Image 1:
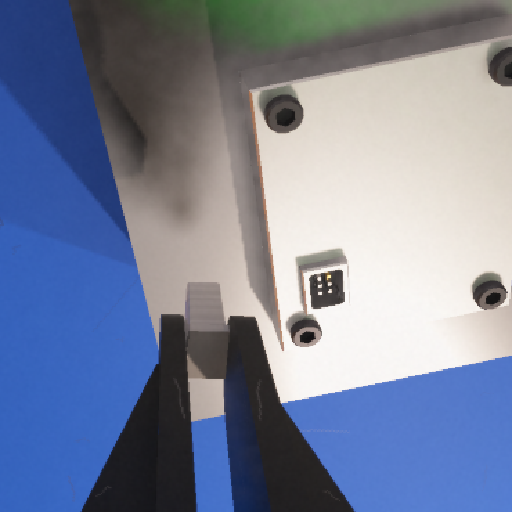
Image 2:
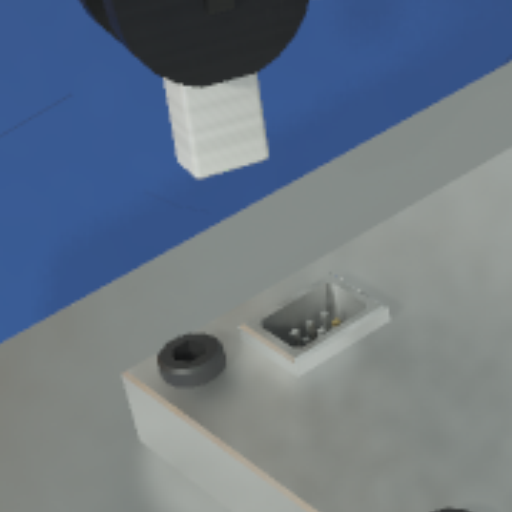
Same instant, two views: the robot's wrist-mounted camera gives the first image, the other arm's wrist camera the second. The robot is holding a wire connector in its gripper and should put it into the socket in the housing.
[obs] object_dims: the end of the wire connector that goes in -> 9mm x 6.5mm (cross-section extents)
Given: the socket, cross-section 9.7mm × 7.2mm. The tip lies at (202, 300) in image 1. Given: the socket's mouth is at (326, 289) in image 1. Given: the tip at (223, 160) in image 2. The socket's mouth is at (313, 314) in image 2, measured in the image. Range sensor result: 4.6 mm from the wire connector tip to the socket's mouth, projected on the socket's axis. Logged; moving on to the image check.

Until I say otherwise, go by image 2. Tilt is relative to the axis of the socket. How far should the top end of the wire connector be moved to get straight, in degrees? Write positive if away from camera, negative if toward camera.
-6.7°
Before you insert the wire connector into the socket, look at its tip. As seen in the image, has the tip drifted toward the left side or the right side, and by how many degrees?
The left side, 3.4 degrees
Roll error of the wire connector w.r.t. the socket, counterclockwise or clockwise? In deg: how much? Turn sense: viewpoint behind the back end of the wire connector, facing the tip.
clockwise, 12.6°
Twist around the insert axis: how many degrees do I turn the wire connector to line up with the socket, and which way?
12.6°, counterclockwise
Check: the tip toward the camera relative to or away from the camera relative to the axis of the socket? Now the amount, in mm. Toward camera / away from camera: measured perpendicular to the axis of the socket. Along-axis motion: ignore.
away, 26.6 mm
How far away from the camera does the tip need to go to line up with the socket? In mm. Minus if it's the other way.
-26.6
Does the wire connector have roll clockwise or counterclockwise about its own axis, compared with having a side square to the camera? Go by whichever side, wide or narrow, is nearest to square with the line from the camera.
counterclockwise
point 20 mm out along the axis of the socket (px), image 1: (359, 359)
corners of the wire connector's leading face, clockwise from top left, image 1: (186, 281), (220, 281), (217, 319), (184, 318)
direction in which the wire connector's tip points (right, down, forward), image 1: [-0.01, -0.43, 0.90]
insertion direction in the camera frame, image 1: [-0.10, -0.51, 0.86]
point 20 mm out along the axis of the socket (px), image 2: (278, 153)
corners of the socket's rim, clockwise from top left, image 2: (255, 323), (328, 280), (370, 306), (296, 350)
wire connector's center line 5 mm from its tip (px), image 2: (217, 120)
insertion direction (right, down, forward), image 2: [0.12, 0.81, 0.57]
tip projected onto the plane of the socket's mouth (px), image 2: (231, 194)
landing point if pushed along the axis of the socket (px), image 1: (198, 285)
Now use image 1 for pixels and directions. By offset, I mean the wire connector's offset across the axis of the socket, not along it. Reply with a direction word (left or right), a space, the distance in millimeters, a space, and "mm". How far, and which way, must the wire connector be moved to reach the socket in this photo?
right 24.5 mm
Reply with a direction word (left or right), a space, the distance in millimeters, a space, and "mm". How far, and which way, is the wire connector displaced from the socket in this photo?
left 24.5 mm
